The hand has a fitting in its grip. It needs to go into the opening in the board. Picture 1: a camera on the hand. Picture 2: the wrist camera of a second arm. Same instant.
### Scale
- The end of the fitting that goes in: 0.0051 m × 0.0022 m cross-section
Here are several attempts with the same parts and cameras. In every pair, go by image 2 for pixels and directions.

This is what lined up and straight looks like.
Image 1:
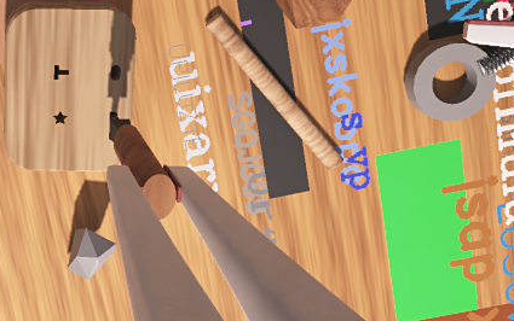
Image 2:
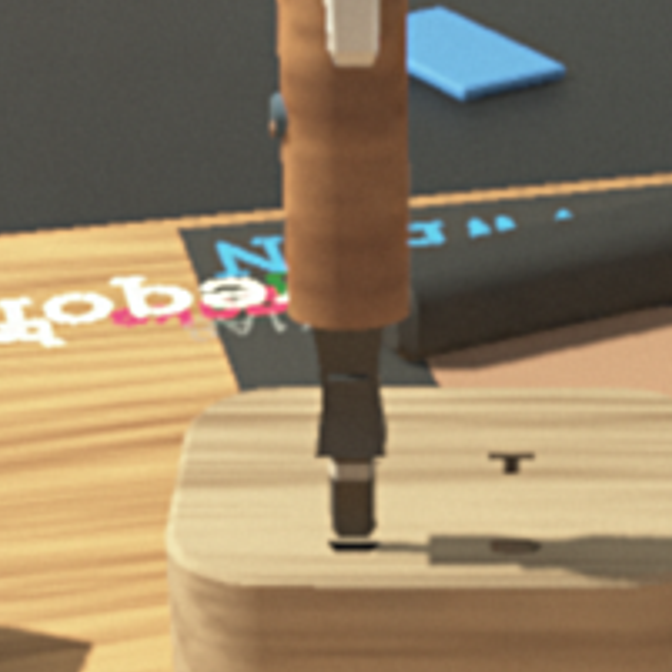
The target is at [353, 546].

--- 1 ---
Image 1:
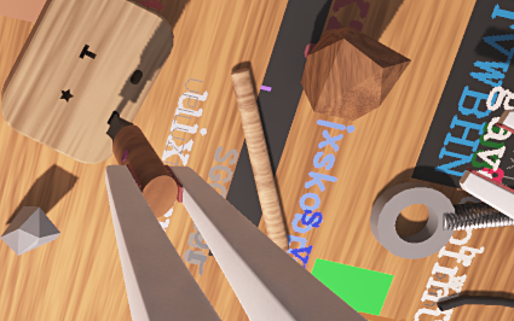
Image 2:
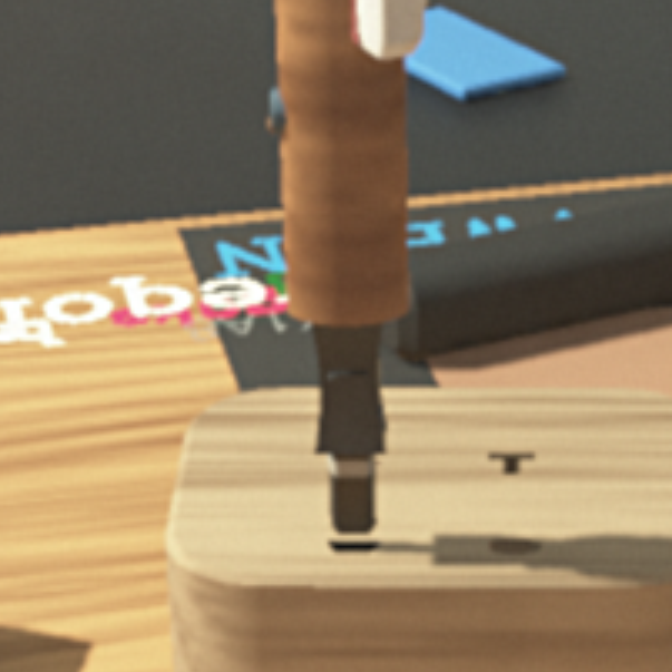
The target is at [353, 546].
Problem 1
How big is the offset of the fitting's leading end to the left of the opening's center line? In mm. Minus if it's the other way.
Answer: 0.0
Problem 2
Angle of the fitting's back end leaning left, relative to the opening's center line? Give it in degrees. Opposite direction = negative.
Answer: 0
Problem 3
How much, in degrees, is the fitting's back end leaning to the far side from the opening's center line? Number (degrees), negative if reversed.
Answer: 0
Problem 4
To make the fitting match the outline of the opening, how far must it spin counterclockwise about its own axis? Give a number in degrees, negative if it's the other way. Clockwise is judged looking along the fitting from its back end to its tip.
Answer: 0
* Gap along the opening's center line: 2.0 mm

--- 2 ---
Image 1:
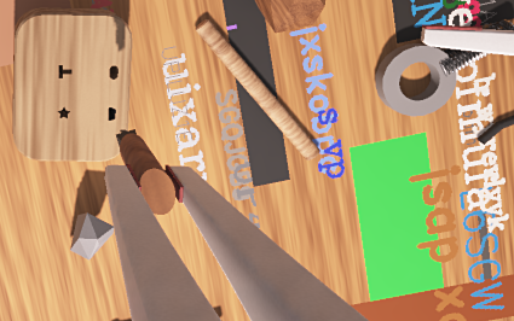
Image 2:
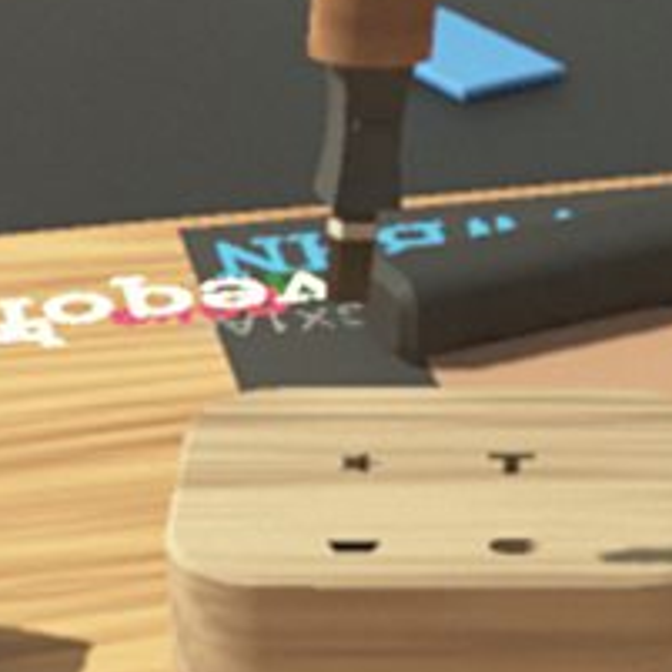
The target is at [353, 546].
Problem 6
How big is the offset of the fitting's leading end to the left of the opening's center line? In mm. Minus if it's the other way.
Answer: -0.1
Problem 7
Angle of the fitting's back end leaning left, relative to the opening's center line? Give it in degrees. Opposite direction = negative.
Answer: -6
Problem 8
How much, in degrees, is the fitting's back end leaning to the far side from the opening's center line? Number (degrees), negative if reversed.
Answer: 3
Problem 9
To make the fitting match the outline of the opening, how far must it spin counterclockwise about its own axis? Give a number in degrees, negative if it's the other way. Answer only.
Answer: -18
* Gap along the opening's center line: 29.3 mm

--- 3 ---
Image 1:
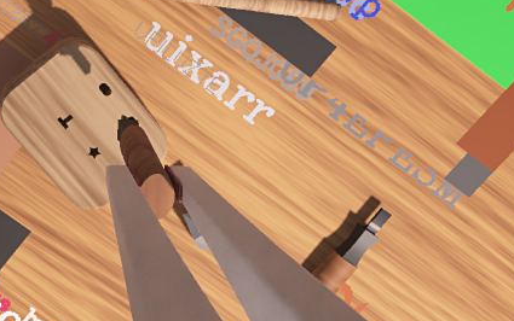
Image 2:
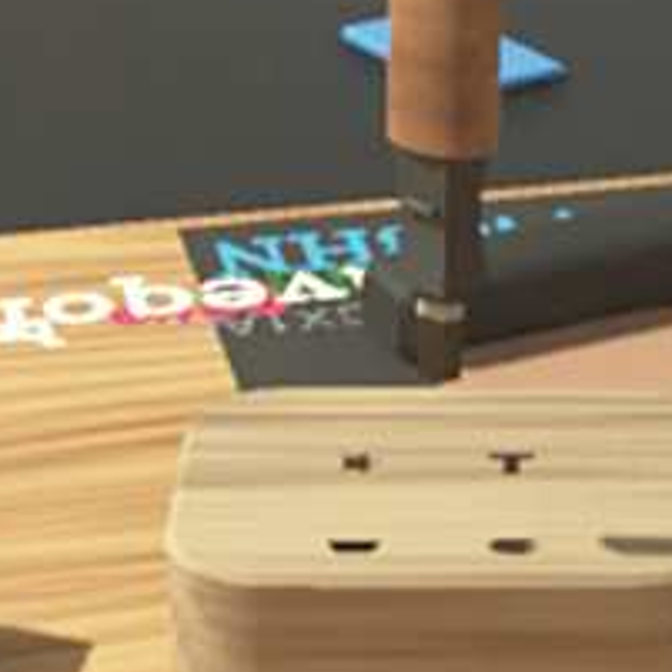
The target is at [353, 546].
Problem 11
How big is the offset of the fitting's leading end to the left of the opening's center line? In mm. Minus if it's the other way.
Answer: -9.1
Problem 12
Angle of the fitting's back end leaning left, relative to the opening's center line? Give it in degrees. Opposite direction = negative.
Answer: -2
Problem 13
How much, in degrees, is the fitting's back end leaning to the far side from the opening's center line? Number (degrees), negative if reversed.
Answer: 1
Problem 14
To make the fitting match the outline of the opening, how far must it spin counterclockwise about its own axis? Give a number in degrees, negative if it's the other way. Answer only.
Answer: 41
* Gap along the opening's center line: 19.9 mm
